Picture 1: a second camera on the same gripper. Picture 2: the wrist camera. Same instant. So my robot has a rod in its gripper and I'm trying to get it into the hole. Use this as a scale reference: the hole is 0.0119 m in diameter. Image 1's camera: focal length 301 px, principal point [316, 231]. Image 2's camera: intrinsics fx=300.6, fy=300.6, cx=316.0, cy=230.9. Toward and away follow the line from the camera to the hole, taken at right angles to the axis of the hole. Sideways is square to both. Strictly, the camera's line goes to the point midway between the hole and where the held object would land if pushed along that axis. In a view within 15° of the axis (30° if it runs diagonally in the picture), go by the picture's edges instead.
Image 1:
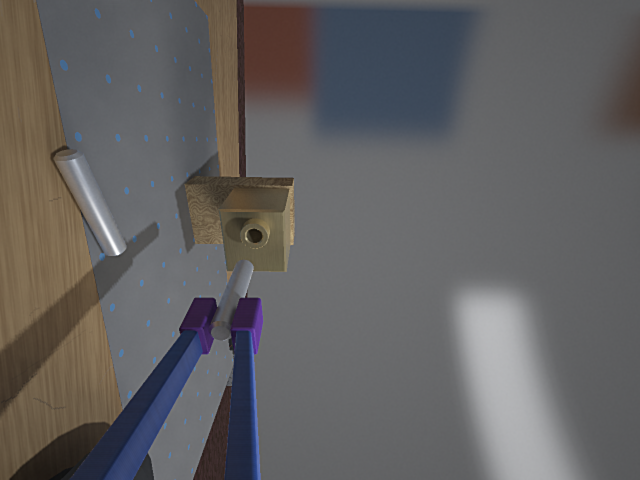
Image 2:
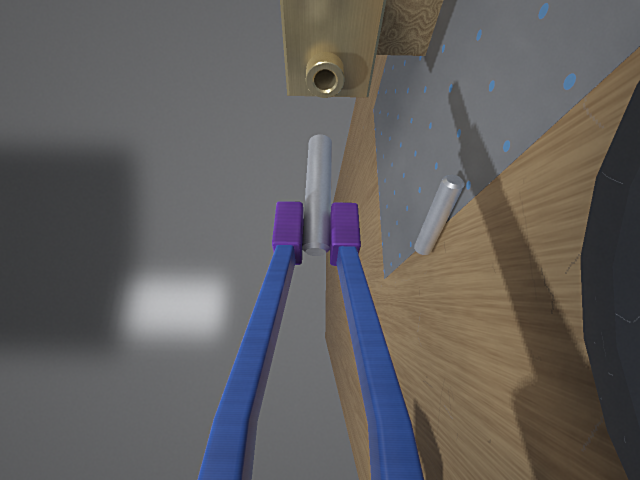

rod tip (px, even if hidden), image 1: [244, 266]
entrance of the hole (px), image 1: [254, 236]
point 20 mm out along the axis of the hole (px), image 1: [248, 249]
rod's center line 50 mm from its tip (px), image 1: [224, 322]
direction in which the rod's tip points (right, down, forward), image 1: [-0.03, -0.40, 0.92]
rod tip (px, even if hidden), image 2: [320, 140]
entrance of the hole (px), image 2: [325, 81]
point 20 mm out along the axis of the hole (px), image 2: [325, 105]
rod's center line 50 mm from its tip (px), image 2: [316, 235]
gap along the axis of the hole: 43.2 mm
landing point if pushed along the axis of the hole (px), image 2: [321, 84]
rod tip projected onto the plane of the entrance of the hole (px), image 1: [256, 234]

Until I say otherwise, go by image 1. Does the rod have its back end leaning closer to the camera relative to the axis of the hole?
yes

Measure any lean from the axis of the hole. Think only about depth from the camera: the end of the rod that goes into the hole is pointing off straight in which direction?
Away from the camera

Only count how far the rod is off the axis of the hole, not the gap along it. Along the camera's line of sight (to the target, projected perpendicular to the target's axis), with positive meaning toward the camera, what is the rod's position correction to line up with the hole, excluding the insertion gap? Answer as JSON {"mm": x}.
{"mm": -2.5}

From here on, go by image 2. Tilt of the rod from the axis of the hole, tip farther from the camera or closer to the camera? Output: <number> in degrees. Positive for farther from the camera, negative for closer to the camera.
-2.8

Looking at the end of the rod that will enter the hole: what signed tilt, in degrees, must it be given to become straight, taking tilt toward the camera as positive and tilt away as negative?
-2.8°
